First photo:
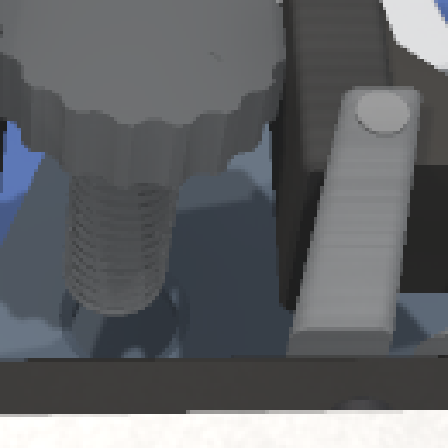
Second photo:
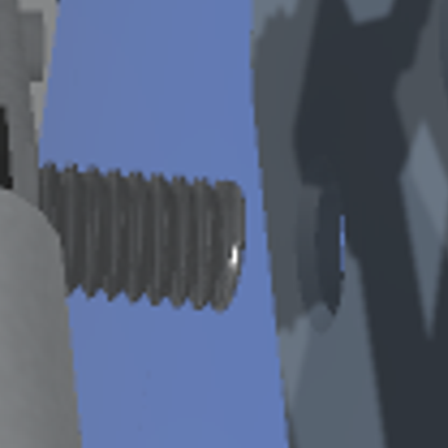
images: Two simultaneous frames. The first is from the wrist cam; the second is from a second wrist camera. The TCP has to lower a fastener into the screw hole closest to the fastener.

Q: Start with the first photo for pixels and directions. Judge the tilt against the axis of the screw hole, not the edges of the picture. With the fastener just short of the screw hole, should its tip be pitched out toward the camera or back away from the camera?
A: Back away from the camera
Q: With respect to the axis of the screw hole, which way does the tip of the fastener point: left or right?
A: left
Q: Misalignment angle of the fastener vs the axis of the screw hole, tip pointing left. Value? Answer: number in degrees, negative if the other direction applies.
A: +4.3
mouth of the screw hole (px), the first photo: [124, 313]
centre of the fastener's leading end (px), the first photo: [114, 275]
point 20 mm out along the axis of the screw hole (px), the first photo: [124, 222]
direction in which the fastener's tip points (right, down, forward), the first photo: [-0.16, 0.69, 0.70]
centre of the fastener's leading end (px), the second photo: [230, 247]
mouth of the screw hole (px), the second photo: [319, 243]
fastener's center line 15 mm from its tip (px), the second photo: [61, 228]
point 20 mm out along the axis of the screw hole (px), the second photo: [91, 246]
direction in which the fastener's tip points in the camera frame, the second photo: [0.99, 0.11, 0.08]
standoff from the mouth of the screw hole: 7.5 mm
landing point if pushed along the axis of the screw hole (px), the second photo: [314, 246]
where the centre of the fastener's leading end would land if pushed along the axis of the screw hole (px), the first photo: [114, 308]
